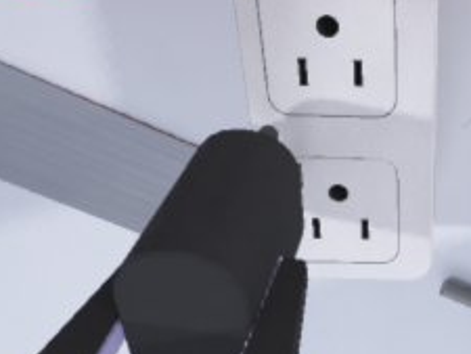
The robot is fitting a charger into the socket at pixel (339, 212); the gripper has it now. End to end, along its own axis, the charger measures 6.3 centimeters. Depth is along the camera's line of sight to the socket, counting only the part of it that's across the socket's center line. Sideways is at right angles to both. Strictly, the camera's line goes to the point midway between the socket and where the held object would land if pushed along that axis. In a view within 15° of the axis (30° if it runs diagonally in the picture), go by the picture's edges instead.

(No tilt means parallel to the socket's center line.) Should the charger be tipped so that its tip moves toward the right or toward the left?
Its tip should move toward the left.
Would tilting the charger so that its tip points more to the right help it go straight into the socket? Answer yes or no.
no
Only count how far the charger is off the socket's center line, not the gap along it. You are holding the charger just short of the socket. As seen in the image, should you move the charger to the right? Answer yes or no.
Yes
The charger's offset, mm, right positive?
-20.2 mm
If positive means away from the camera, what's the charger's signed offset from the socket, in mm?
-12.1 mm
